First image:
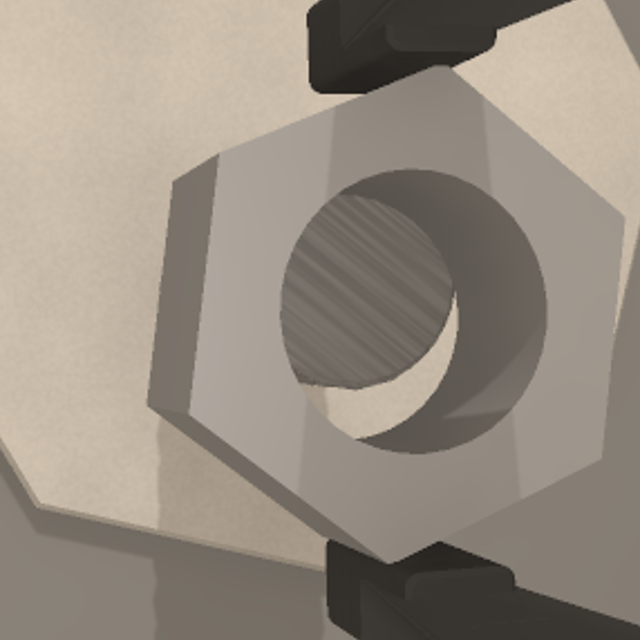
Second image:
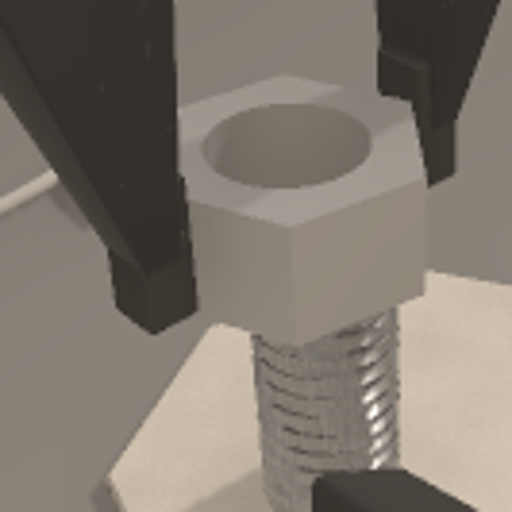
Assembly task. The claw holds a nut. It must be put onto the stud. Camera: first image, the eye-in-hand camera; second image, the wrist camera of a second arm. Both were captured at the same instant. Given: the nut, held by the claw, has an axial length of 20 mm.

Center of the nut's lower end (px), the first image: (343, 317)
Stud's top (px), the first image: (354, 276)
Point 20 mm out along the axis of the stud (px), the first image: (427, 266)
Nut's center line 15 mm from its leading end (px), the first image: (395, 312)
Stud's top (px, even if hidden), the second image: (321, 262)
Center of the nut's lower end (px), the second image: (292, 258)
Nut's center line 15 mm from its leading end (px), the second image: (288, 175)
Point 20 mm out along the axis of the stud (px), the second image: (316, 151)
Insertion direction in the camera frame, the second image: [0.06, 0.86, 0.51]
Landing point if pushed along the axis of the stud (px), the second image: (293, 267)
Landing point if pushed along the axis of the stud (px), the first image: (338, 317)

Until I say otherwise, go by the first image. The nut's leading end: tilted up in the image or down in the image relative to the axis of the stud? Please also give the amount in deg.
Down, 1 degree

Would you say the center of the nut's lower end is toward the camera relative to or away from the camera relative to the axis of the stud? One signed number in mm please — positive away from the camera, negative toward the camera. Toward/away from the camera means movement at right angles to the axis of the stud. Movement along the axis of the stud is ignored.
-2.2

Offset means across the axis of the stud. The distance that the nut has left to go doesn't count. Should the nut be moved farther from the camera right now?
Yes
